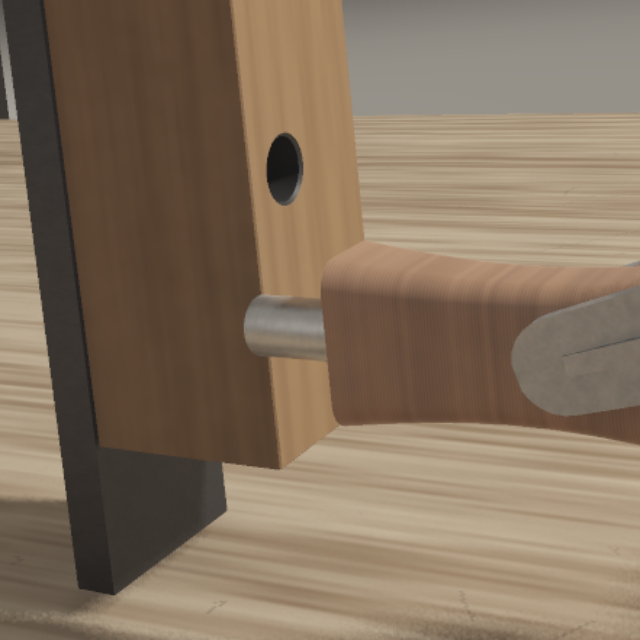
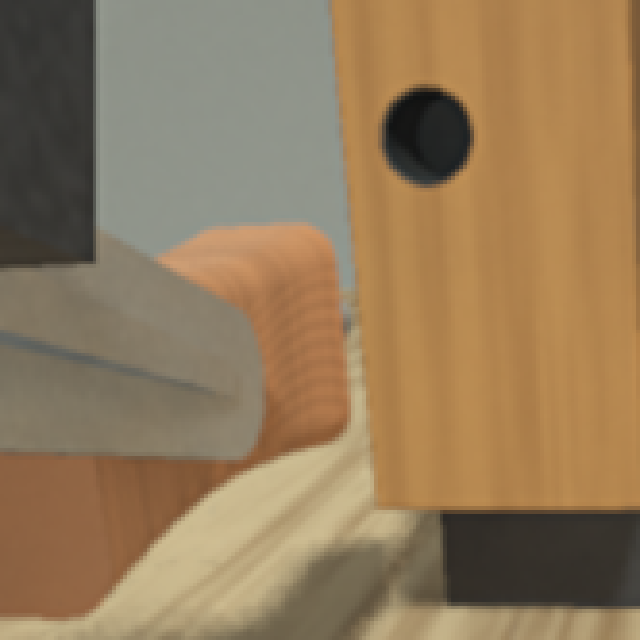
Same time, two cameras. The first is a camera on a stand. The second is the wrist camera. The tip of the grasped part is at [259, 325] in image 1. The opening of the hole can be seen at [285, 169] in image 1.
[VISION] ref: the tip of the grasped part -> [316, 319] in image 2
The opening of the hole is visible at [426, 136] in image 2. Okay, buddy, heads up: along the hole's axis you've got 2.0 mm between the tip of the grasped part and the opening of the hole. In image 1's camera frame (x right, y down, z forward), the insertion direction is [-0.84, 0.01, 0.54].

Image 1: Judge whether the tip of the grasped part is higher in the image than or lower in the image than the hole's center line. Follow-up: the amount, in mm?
27 mm lower

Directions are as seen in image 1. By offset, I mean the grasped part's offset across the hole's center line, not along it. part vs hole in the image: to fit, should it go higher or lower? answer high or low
high

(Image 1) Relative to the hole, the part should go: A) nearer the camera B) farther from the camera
B

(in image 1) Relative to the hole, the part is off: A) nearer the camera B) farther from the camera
A
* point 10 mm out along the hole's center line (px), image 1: [335, 169]
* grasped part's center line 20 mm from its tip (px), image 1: [365, 333]
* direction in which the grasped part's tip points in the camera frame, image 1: [-0.84, 0.01, 0.54]
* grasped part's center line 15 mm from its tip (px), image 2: [277, 335]
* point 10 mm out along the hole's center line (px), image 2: [406, 136]
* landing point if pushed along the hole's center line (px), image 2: [321, 317]
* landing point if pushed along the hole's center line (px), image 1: [249, 324]
